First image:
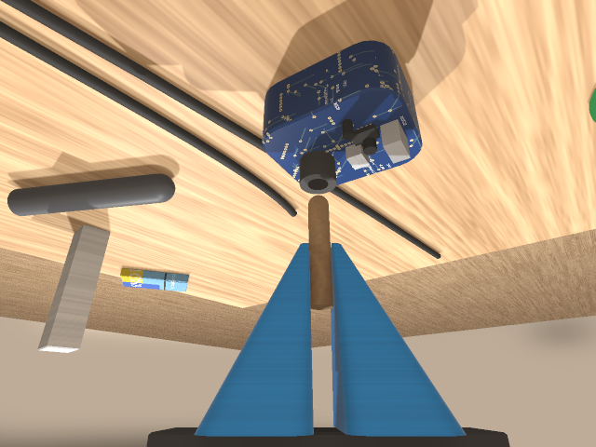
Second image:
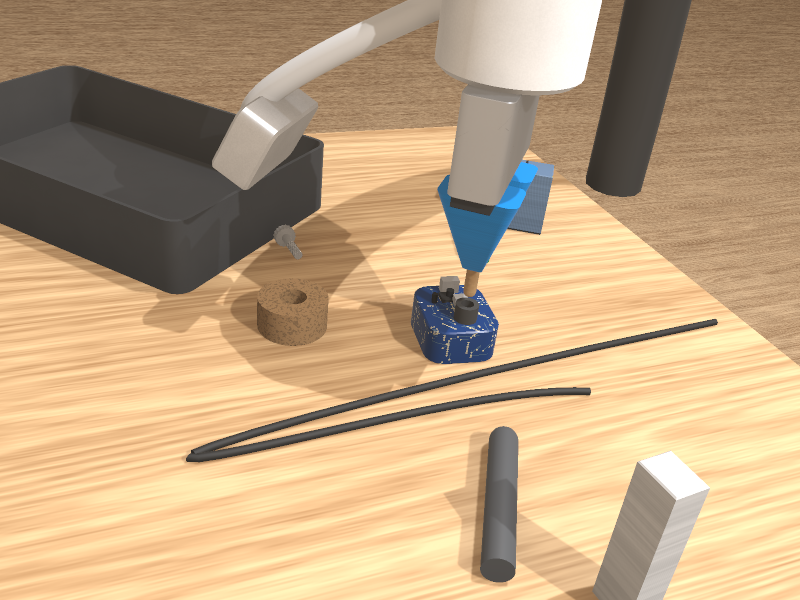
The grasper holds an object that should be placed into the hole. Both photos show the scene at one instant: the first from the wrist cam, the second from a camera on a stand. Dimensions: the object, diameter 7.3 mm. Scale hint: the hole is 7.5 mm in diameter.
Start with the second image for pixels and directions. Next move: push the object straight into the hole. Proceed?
Yes. It's lined up and straight, so guide it straight in.
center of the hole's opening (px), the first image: (318, 184)
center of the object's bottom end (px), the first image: (318, 196)
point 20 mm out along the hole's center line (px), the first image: (319, 234)
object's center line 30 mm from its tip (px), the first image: (320, 277)
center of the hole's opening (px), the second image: (467, 303)
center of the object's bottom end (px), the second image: (468, 296)
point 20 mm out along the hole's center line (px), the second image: (472, 273)
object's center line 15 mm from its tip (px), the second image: (472, 273)
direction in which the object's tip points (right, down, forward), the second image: [-0.10, 0.83, 0.54]
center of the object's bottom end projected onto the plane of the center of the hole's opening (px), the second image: (467, 303)
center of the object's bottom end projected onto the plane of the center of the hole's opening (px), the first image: (317, 184)
